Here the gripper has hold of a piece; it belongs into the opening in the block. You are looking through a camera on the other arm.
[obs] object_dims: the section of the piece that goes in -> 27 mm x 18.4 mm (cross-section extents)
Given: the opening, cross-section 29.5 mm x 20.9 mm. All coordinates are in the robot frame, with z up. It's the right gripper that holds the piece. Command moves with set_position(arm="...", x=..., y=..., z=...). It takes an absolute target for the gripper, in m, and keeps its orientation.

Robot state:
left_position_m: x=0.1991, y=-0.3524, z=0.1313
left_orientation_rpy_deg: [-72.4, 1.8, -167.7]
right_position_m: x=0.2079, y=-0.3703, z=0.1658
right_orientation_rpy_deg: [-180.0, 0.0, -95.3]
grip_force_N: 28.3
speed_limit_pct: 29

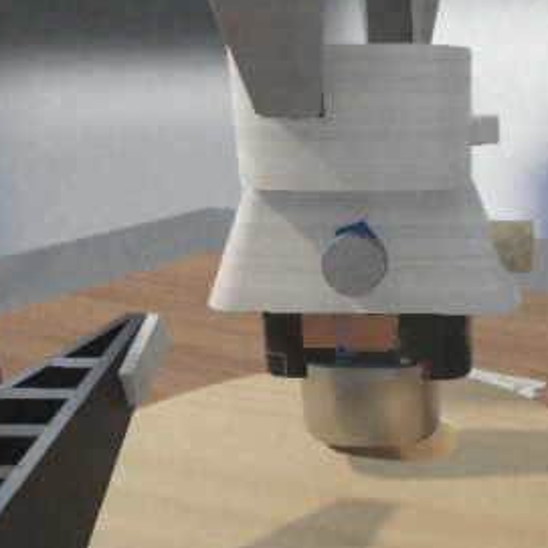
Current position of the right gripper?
x=0.2079, y=-0.3703, z=0.1658
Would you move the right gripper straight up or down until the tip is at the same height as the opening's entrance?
set_position(arm="right", x=0.2079, y=-0.3703, z=0.1589)
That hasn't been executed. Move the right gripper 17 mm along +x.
set_position(arm="right", x=0.2249, y=-0.3703, z=0.1658)
